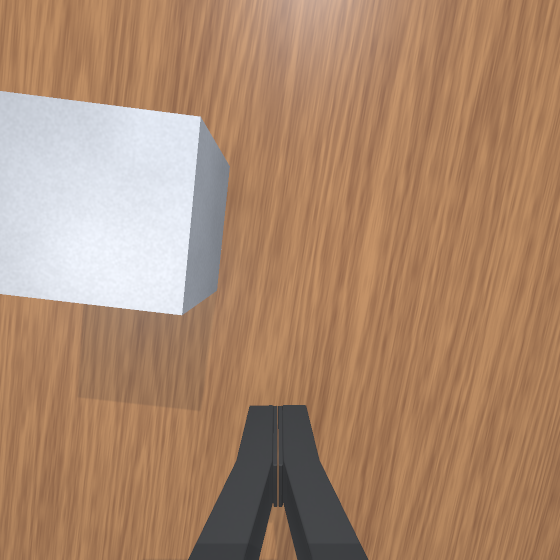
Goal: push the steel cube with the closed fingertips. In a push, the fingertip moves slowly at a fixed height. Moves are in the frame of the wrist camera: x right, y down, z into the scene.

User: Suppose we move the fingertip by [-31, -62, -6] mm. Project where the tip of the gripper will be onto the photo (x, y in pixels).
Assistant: [172, 223]

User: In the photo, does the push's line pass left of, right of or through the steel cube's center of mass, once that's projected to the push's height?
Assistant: Right of it

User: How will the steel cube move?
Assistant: It slides, and turns counterclockwise by about 15° (seen from above).

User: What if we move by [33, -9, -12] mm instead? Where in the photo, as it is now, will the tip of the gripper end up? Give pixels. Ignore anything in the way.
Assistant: [395, 412]

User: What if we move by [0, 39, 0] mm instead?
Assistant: [277, 550]

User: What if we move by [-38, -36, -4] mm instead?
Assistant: [150, 312]

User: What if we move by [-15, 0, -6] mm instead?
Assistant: [225, 434]

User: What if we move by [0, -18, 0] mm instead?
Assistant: [277, 367]

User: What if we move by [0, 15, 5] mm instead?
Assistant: [278, 466]
